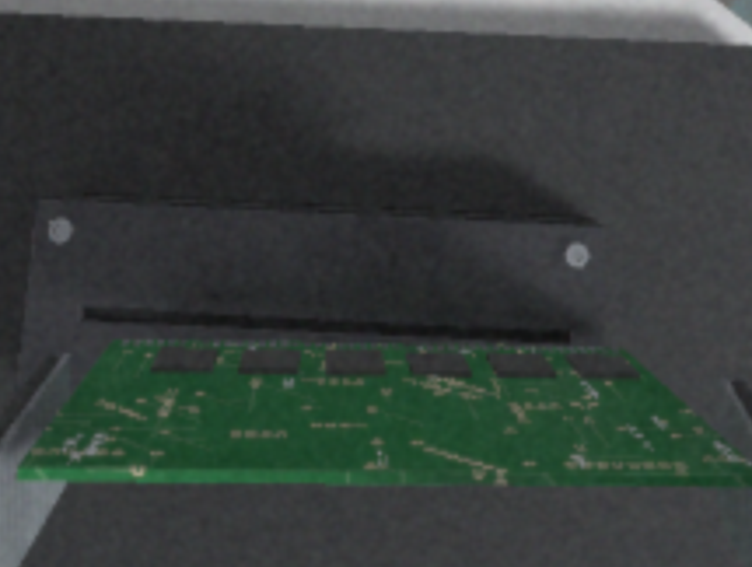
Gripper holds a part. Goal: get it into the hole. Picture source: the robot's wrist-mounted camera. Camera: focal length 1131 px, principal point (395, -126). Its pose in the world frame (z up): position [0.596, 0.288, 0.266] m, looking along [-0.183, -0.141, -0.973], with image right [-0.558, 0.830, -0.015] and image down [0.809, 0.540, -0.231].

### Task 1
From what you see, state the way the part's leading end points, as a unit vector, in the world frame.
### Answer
[0.00, -0.10, -0.99]
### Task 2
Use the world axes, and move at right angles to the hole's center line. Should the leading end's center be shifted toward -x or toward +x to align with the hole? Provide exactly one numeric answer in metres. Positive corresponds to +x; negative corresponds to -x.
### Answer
0.0033
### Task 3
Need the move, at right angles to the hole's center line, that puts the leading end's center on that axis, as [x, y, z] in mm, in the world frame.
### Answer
[3.3, -9.0, 0.0]
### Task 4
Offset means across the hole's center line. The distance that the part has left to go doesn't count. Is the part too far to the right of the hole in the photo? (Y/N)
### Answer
Y
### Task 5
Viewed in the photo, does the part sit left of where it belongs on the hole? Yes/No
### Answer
No
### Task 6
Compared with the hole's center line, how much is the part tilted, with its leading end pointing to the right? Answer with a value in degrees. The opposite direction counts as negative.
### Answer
-4.8
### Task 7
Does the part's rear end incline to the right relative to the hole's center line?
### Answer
Yes
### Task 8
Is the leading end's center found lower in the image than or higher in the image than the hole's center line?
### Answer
Lower
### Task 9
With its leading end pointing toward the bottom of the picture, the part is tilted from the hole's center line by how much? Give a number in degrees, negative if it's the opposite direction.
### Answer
-3.4
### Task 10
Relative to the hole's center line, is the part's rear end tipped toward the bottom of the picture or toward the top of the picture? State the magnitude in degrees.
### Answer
Down, 3.4 degrees
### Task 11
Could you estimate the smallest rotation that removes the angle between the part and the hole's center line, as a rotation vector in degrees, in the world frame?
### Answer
[6, 0, 0]
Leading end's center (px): (371, 347)
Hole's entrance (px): (324, 326)
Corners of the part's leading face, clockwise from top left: (127, 338), (610, 347), (610, 356), (126, 348)
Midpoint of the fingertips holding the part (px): (391, 428)
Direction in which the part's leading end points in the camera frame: [-0.07, 0.17, 0.98]
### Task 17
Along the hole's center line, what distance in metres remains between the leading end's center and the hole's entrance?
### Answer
Unclear from nearly end-on: roughly 0.0000 to 0.0130 m. A side view would settle it.
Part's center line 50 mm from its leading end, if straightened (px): (358, 411)
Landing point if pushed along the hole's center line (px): (373, 339)
